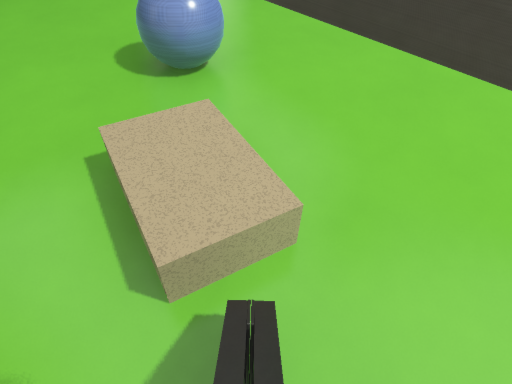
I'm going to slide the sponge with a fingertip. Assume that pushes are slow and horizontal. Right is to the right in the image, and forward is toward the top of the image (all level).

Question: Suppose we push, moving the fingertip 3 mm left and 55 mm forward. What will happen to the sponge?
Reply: It slides, and turns counterclockwise by about 10° (seen from above).
